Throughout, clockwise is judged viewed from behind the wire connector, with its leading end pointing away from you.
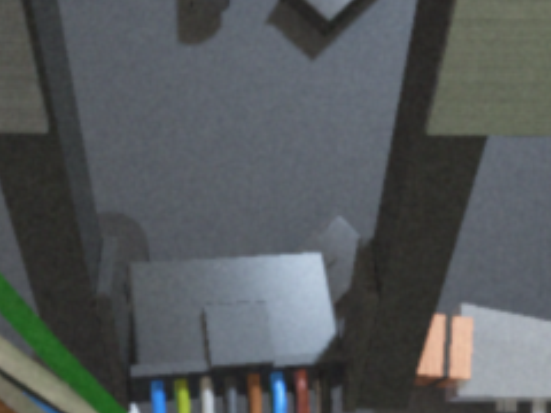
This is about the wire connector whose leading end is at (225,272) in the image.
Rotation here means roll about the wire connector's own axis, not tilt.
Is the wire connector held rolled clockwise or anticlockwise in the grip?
clockwise
